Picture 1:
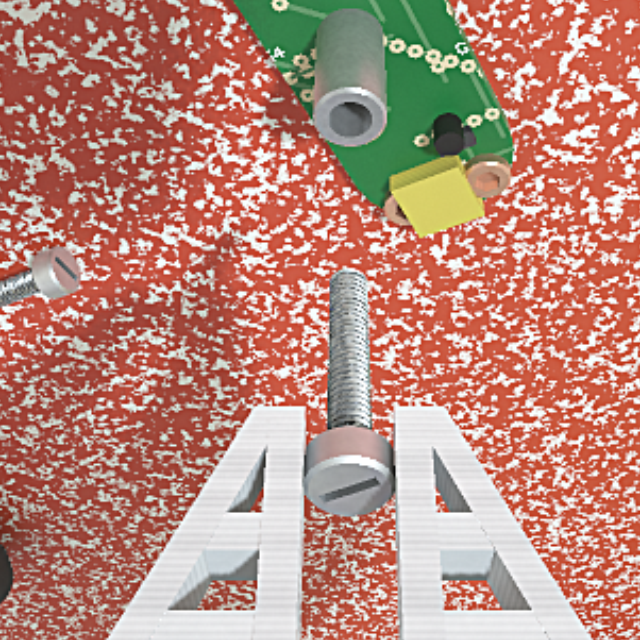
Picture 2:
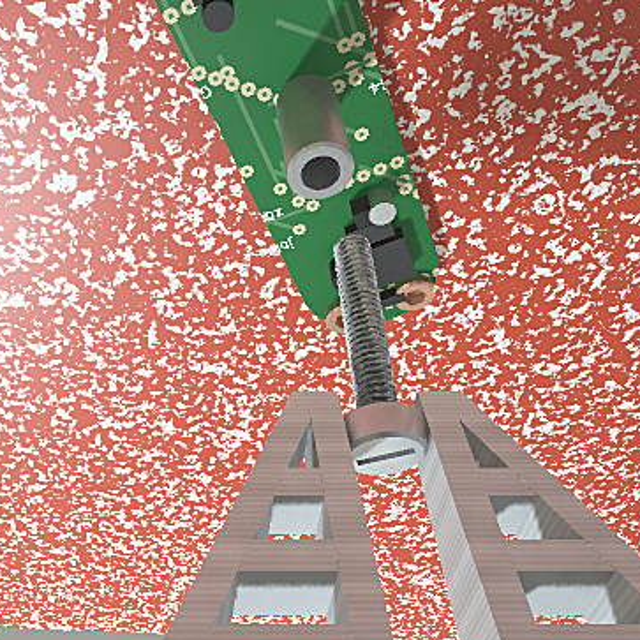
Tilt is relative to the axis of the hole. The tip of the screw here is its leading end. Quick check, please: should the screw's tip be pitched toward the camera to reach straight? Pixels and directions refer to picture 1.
Yes
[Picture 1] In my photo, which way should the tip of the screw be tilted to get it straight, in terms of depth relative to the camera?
Toward the camera
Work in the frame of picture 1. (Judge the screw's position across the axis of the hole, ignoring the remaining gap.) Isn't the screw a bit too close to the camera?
No
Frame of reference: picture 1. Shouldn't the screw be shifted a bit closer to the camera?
Yes
